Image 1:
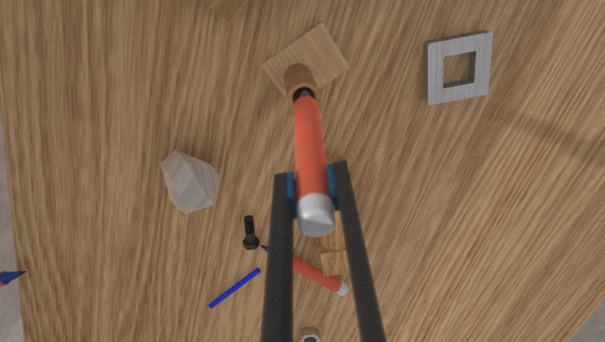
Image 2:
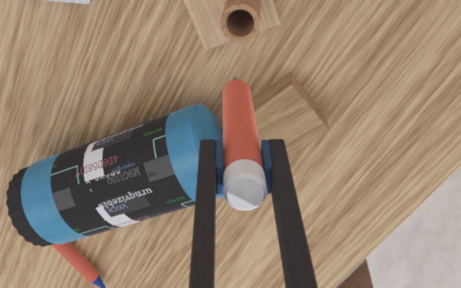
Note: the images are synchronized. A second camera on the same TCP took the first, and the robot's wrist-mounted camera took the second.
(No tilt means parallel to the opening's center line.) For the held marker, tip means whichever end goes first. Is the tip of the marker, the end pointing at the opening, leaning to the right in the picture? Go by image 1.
Yes
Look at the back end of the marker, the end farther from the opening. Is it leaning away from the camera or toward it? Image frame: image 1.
Away
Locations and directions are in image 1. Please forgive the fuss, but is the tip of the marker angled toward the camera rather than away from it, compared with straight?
Yes
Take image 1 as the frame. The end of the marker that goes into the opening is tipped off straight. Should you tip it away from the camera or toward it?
away
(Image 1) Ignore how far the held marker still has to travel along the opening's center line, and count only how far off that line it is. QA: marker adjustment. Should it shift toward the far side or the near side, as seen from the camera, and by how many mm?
Far side, 15.6 mm
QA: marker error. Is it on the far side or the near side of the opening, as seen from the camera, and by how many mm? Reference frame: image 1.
Near side, 15.6 mm
